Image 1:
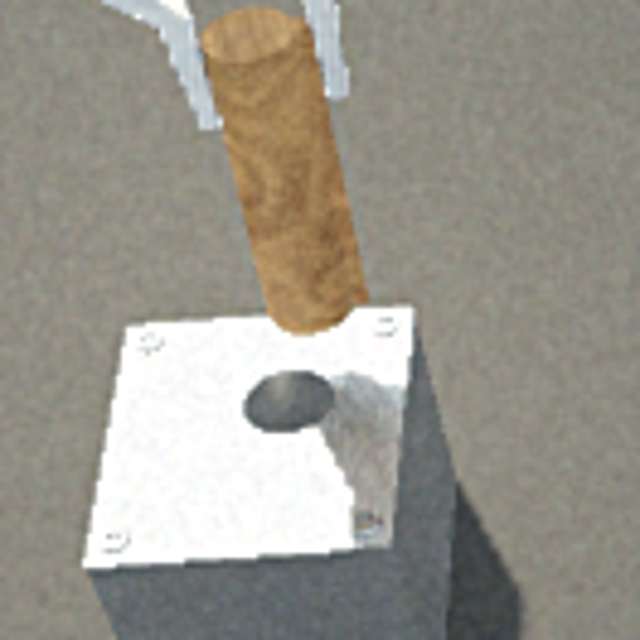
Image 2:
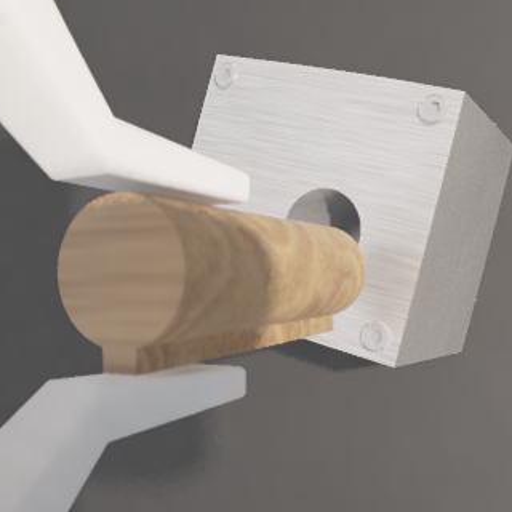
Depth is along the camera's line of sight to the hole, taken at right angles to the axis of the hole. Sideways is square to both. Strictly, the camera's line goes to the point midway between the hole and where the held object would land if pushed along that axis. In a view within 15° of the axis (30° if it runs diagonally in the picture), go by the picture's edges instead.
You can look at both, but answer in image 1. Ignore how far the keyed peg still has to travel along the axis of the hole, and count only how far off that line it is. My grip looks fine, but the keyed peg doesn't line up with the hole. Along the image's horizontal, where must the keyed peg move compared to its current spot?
To the left of it.

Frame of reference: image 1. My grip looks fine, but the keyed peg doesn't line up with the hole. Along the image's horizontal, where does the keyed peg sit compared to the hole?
To the right of it.

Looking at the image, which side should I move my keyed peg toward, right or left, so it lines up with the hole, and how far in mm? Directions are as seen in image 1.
Left, 10.6 mm

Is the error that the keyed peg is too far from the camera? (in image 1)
Yes

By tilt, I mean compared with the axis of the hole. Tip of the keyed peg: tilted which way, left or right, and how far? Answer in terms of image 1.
3° to the left

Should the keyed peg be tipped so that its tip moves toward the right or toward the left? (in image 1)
Its tip should move toward the right.

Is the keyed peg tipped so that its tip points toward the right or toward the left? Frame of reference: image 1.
Its tip points toward the left.

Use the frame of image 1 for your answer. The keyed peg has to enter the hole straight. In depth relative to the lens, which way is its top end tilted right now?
Away from the lens

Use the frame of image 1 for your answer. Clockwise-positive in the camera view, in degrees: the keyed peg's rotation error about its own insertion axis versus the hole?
-15°

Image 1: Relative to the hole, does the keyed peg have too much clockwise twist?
No.
